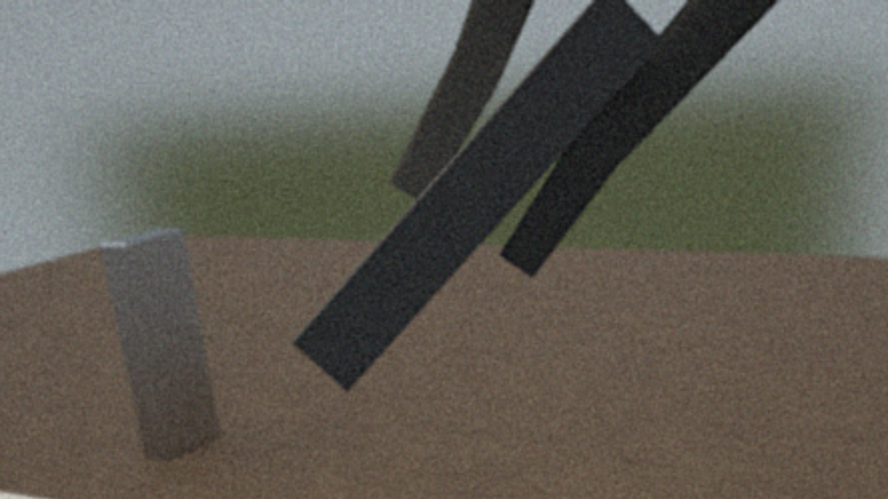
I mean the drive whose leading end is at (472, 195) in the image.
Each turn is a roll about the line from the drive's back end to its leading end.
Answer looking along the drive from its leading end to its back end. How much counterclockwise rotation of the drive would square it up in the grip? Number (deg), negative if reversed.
10
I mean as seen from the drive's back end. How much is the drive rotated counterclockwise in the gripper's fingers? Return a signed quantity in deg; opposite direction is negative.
10
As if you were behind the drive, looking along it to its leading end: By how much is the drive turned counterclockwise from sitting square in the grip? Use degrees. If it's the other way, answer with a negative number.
10
